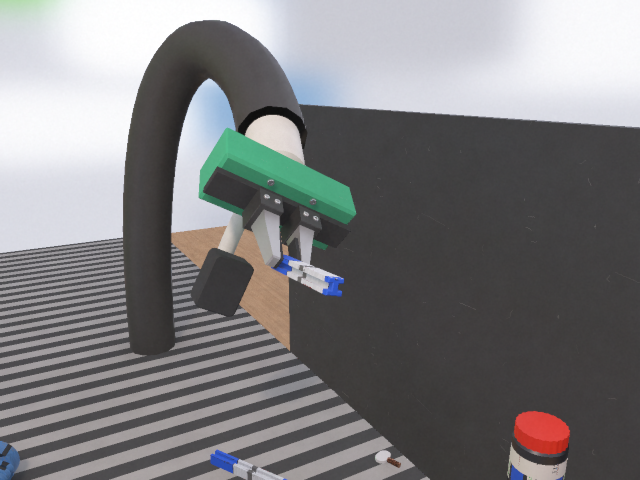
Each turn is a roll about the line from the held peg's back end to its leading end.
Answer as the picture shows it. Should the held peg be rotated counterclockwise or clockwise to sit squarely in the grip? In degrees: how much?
clockwise, 14°
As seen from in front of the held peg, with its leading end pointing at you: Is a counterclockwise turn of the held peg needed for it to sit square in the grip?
no
